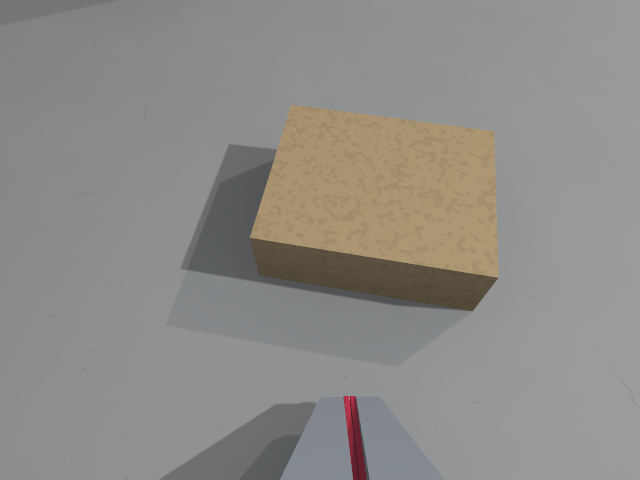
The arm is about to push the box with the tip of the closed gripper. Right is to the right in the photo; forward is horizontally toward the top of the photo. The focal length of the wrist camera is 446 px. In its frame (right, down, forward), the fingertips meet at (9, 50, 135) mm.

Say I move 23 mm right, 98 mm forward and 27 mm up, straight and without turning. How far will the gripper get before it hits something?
About 40 mm

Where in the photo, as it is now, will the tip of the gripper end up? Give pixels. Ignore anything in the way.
(406, 109)
